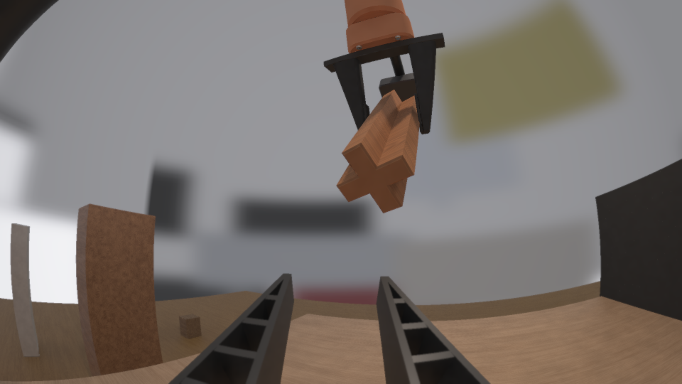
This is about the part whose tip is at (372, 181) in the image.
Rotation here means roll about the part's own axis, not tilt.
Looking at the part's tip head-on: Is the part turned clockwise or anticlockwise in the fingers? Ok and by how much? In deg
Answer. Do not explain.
Anticlockwise, 18°

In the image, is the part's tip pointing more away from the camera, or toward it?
Toward

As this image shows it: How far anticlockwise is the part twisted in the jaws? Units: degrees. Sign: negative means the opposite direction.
18

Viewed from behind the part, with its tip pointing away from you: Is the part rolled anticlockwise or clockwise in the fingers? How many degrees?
Clockwise, 18°
